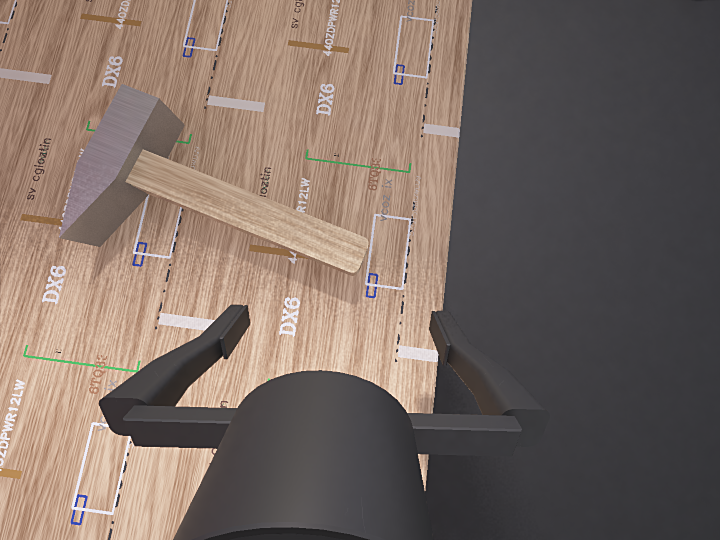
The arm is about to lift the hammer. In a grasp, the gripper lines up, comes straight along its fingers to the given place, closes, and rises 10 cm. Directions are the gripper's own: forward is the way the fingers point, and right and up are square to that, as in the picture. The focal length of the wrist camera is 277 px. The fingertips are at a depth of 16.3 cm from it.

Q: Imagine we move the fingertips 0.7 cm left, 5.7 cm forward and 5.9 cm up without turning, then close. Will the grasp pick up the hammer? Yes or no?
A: No

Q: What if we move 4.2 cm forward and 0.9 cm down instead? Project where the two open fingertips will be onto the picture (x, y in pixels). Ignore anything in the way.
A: (272, 295) and (415, 299)

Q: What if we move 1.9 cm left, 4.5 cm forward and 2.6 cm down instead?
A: (250, 311) and (388, 315)

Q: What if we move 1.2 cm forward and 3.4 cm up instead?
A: (249, 252) and (433, 258)
